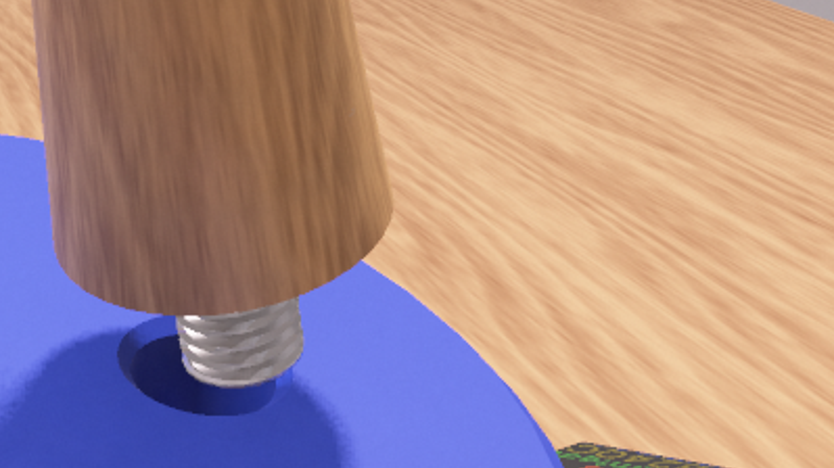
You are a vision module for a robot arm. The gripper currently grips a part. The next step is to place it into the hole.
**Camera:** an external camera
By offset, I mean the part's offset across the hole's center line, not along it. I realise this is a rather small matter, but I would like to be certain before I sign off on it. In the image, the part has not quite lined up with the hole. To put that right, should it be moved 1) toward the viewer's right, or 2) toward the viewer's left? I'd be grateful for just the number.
2
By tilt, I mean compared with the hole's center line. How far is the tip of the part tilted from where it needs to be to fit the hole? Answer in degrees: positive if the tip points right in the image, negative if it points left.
+15°
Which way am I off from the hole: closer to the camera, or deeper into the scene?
Closer to the camera.
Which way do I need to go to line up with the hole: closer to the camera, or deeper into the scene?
Deeper into the scene.
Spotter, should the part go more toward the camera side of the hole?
No
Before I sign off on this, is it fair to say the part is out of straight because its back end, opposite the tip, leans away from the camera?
No
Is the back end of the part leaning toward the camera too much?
Yes
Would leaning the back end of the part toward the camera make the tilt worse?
Yes
